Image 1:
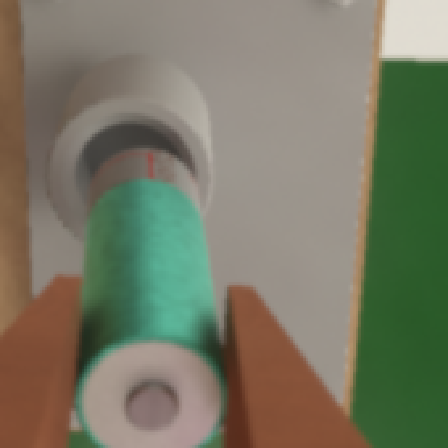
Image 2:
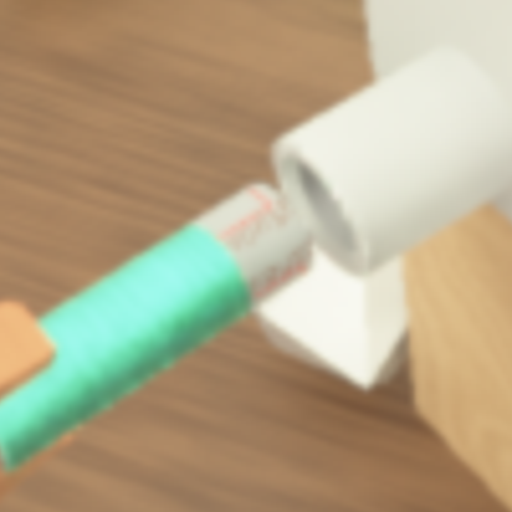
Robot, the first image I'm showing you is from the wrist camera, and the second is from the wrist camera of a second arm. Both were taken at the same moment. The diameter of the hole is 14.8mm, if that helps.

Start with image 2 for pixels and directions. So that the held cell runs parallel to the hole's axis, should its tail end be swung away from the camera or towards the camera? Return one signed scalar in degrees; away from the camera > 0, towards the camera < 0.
5
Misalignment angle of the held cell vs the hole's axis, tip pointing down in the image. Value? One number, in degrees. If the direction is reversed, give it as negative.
-2
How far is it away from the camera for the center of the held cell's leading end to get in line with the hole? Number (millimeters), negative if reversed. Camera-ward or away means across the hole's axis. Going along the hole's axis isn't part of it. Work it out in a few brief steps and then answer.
Image 2: tip at (284, 227), hole at (319, 211)
Image 1: tip at (143, 199), hole at (129, 179)
Let g be the gap along the axis, d the offset away from image 2's camera, and s the offset downward in image 2
s ≈ -0.6 mm
In image 2 it looks 5.2 mm out along the axis: 0.95 g + 0.31 d = 5.2
In image 1 it looks 2.1 mm across the axis (right is positive): -0.88 d - 0.47 s = 2.1
Solving: g = 6.1 mm, d = -2.1 mm
Answer: 2.1
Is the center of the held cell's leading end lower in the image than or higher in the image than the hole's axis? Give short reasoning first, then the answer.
Tip at (284, 227), hole at (319, 211)
Gap along the axis ≈ 6.2 mm
Pushed straight in, it lands at (320, 205)
Its miss has a component of 4.3 px up in the image
Scale that way ≈ 7.2 px/mm
Offset = 4.3 / 7.2 = 0.6 mm
Answer: higher
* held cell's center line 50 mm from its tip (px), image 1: (152, 402)
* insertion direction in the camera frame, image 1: [0.00, -0.42, 0.91]
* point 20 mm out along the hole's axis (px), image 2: (199, 283)
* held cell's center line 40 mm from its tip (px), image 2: (40, 384)
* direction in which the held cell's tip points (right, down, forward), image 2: [0.71, -0.54, 0.46]
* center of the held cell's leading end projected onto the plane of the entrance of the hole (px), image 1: (144, 185)
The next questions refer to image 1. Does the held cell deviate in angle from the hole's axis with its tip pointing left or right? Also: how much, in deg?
left, 3°
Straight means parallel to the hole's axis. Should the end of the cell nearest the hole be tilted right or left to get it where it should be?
right
